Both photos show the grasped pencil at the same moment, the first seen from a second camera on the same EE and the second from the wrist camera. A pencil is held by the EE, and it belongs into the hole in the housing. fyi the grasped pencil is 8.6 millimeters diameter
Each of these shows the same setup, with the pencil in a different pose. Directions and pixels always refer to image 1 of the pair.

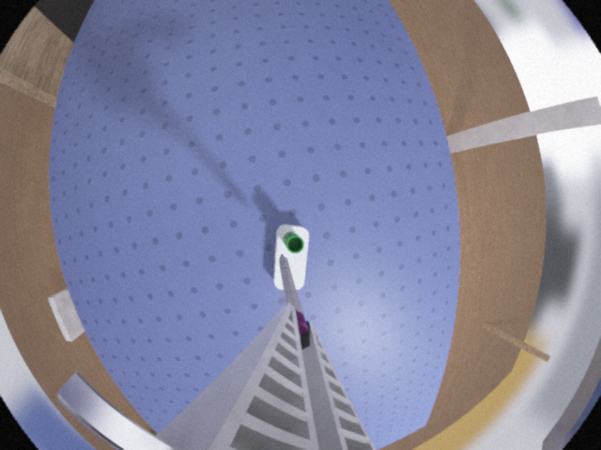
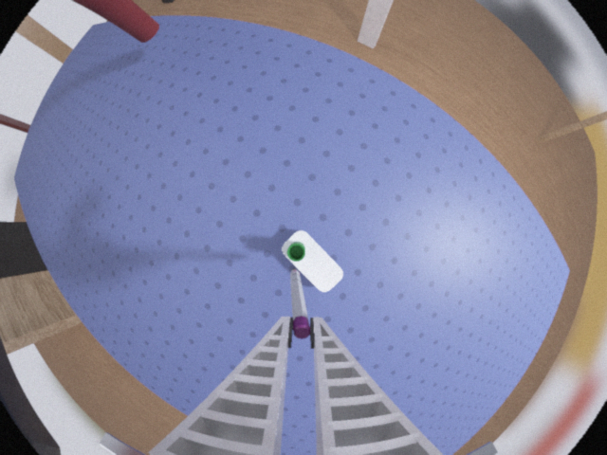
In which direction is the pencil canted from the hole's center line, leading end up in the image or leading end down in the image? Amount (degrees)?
up, 7 degrees
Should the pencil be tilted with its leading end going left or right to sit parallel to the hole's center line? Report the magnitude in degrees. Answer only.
left, 1 degree
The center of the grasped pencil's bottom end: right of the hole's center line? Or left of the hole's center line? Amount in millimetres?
left, 13.6 mm
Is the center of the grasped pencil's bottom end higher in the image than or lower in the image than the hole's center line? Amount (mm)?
lower, 8.9 mm
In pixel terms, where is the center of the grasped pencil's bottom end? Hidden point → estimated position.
(281, 254)
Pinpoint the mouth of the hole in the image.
(295, 244)
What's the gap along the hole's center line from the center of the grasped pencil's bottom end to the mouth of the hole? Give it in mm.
Hard to tell at this size: about 0 to 8 mm. A closer look would help.

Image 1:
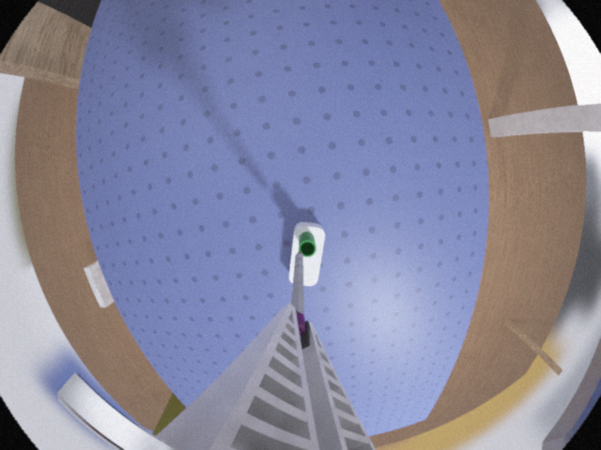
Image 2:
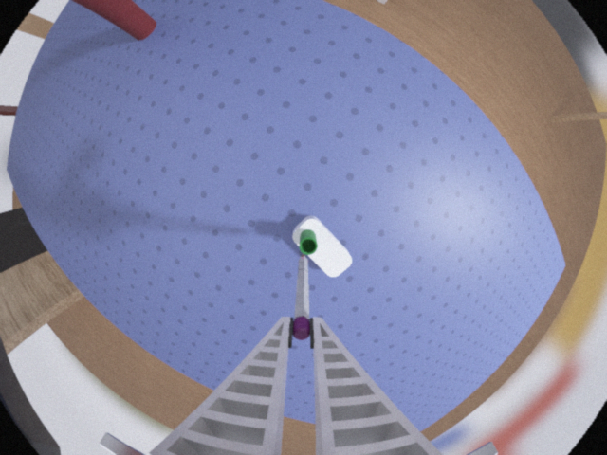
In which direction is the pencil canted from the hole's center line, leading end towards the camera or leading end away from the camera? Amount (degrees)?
0 degrees
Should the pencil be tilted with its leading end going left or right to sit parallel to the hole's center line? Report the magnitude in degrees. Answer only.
0 degrees
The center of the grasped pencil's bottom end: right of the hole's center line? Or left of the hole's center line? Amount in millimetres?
left, 8.1 mm
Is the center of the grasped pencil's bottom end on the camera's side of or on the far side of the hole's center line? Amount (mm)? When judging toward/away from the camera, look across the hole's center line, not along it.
0.0 mm
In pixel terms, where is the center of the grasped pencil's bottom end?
(299, 250)
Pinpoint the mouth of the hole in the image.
(307, 248)
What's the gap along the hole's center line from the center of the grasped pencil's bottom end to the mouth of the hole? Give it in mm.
Hard to tell at this size: about 0 to 13 mm. A closer look would help.
